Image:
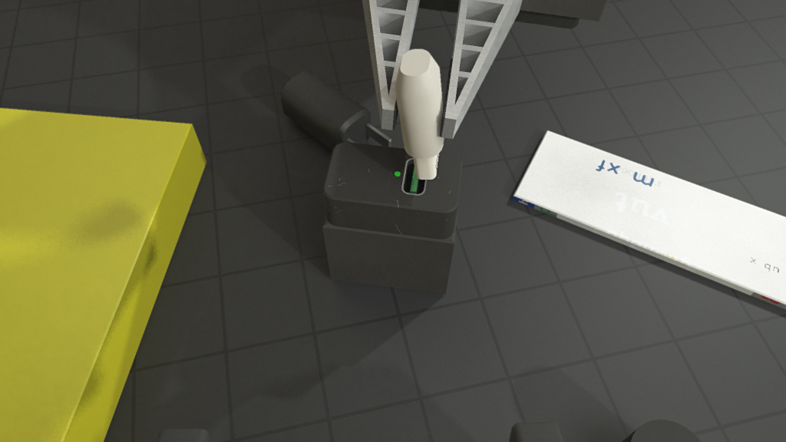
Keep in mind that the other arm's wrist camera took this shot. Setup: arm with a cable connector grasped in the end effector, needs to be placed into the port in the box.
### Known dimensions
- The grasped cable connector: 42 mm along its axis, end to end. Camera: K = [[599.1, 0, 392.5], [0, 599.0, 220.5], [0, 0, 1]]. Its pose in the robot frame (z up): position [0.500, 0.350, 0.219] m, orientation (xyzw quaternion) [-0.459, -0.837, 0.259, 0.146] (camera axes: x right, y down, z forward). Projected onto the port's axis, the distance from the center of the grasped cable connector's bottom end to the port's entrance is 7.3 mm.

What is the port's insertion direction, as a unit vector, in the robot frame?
[0.00, 0.00, -1.00]
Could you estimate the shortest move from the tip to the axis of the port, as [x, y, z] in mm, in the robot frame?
[2.0, -3.4, 0.0]
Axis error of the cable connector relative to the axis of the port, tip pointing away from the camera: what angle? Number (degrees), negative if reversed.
-1
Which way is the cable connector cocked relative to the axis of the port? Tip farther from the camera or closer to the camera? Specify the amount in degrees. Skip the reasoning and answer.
1° closer
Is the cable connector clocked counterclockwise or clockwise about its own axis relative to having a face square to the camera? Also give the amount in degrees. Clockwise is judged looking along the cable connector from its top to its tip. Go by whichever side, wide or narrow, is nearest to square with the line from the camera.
12° clockwise
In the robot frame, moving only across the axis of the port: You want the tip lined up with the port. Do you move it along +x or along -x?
+x
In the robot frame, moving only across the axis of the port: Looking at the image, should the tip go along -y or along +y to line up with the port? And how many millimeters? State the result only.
3 mm -y
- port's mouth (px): (415, 176)
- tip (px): (427, 163)
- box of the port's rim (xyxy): [403, 159, 427, 194]
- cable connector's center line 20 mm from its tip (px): (422, 120)
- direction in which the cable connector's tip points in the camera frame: [0.13, 0.59, 0.80]
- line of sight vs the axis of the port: 39°
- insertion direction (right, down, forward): [-0.01, 0.57, 0.82]
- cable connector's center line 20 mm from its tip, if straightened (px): (431, 121)
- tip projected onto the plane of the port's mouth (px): (426, 176)
